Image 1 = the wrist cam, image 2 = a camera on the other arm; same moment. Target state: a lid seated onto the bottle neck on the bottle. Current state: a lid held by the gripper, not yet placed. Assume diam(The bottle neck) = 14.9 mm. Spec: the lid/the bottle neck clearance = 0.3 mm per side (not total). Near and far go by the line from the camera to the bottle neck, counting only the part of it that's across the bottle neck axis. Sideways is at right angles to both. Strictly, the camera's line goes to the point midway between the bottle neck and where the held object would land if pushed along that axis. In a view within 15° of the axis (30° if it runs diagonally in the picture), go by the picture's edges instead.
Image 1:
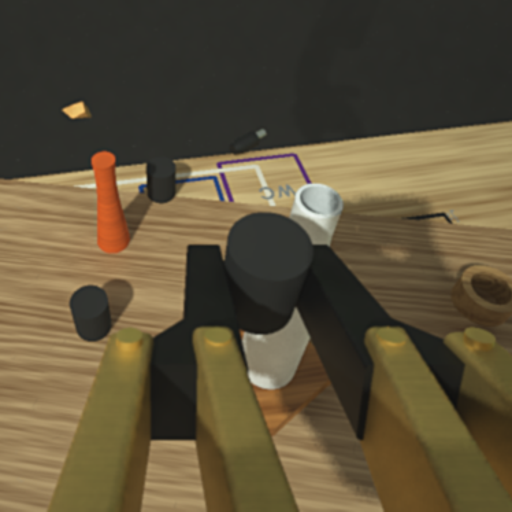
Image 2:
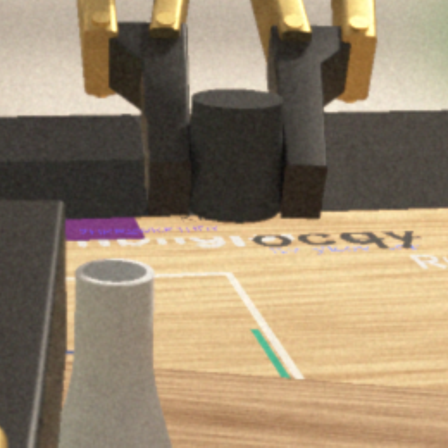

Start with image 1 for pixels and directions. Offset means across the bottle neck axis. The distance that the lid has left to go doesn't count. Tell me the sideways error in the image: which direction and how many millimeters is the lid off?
Left, 8.9 mm

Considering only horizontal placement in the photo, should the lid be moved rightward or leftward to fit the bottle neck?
It should be moved rightward.

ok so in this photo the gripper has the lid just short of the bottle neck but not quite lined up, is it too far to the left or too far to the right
too far to the left

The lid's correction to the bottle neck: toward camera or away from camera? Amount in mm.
Away from camera, 43.5 mm.

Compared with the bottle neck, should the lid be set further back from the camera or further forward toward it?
Further back
